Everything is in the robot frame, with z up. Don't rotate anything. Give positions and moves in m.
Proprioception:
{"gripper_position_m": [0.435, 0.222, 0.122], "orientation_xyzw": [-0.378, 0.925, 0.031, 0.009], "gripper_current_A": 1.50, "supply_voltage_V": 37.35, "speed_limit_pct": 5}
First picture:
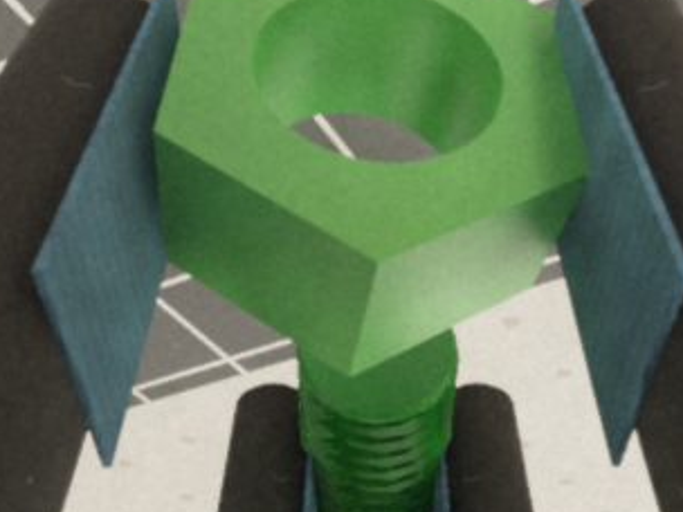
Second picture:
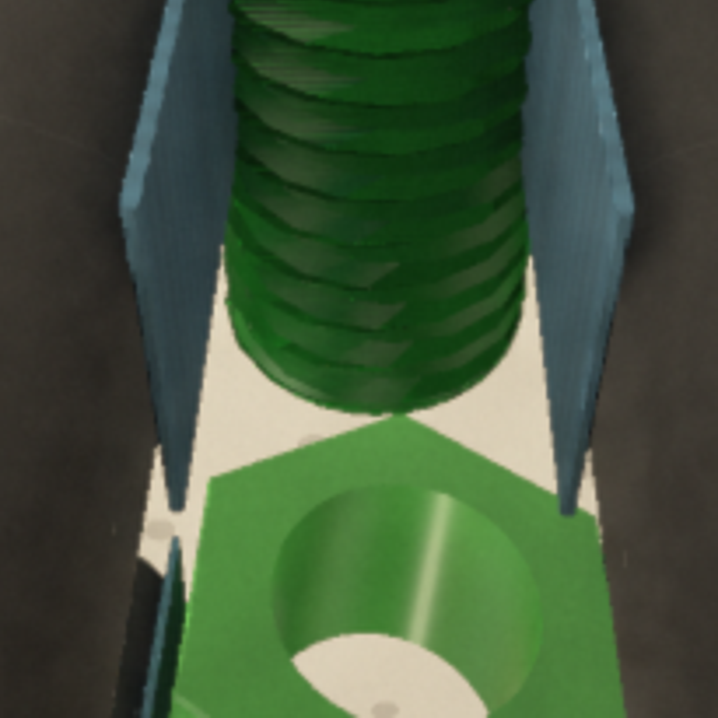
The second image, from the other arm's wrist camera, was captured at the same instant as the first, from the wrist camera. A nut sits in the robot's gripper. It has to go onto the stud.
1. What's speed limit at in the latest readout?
5%
